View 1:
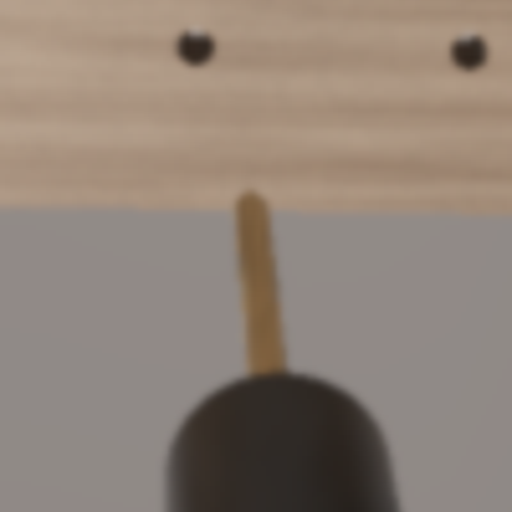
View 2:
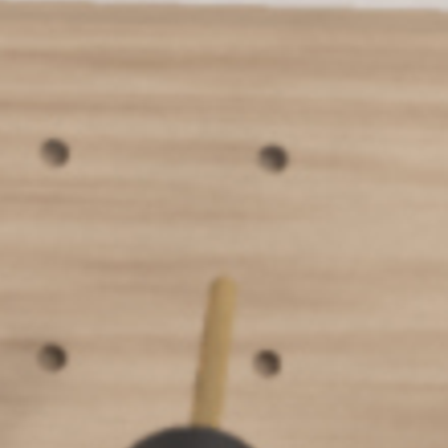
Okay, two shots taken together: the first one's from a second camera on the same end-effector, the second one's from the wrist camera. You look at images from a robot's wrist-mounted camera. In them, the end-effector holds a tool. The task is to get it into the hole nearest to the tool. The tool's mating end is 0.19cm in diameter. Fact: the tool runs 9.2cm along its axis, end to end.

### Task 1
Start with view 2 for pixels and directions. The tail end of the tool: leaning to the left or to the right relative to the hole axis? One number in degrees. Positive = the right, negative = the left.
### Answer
-3
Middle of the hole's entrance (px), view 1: (195, 47)
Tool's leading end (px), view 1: (249, 192)
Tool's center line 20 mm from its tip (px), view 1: (264, 339)
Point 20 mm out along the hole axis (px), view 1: (180, 159)
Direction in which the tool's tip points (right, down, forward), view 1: [-0.05, -0.20, 0.98]
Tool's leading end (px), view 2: (225, 275)
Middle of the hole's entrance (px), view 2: (272, 159)
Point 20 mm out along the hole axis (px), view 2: (280, 253)
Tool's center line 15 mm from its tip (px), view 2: (213, 362)
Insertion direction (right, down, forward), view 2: [0.04, -0.22, 0.98]
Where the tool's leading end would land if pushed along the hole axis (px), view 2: (221, 156)
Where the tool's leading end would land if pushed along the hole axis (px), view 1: (259, 50)
